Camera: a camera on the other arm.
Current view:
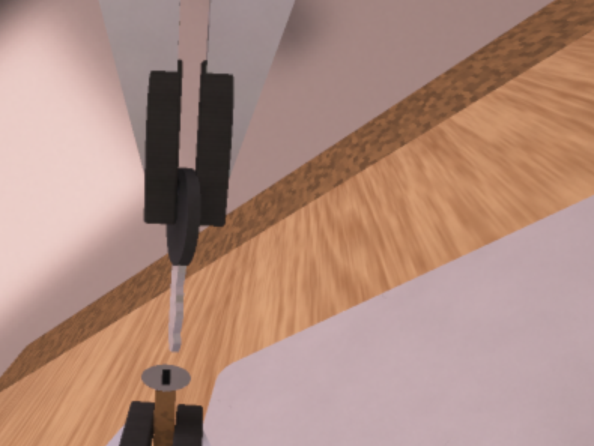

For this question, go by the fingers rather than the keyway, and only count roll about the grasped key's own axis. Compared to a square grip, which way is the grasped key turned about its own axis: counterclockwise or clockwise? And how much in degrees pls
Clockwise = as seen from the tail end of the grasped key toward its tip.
counterclockwise, 12°

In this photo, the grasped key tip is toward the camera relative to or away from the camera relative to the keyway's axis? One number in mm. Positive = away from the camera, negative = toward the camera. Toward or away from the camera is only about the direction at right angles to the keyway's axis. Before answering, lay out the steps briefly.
Tip at (174, 350), keyway at (166, 377)
Gap along the axis ≈ 10.5 mm
Pushed straight in, it lands at (172, 384)
Its miss has a component of 6.6 px toward the camera
Scale that way ≈ 1.91 px/mm
Offset = 6.6 / 1.91 = 3.5 mm
Final answer: -3.5

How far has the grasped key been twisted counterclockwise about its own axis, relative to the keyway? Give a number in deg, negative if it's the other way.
12

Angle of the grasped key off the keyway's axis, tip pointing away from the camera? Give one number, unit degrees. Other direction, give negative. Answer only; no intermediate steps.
-14

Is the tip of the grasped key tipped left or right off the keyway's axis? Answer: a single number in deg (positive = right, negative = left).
-1
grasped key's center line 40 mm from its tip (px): (183, 201)
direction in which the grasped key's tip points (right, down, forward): [-0.06, 0.99, 0.14]
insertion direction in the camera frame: [-0.04, 0.93, 0.37]
